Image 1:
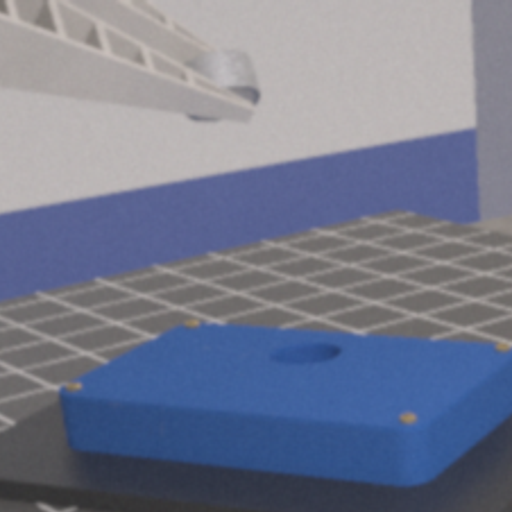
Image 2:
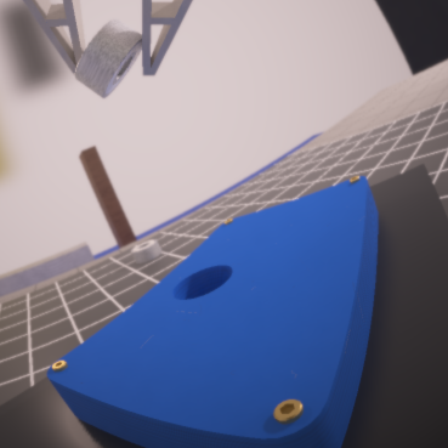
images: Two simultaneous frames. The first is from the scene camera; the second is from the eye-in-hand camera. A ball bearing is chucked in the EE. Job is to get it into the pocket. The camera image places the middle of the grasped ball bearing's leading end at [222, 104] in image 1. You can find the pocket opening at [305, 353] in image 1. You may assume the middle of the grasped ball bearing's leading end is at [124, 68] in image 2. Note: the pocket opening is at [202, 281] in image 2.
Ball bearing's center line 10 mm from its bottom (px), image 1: [213, 68]
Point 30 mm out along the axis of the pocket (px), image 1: [295, 253]
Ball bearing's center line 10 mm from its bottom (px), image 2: [97, 49]
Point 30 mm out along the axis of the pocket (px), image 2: [167, 206]
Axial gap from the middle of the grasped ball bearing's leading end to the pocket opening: 0.074 m
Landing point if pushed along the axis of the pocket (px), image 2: [226, 294]
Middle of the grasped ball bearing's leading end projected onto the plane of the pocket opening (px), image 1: [252, 365]
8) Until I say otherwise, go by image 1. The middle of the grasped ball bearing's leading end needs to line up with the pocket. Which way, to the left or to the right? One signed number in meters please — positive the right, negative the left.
+0.016
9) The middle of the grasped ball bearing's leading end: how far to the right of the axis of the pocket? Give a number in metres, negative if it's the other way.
-0.016
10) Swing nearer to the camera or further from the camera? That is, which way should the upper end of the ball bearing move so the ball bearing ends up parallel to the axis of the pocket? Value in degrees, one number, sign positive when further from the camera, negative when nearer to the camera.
-30
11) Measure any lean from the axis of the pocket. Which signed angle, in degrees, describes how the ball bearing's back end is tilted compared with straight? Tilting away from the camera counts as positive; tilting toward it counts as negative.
+30°
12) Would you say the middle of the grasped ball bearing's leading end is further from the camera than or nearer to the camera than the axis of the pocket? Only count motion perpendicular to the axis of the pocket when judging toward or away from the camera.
Nearer
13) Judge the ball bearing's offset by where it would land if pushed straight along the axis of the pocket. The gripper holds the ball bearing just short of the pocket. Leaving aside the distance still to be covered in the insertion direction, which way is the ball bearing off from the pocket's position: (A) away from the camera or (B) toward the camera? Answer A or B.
B
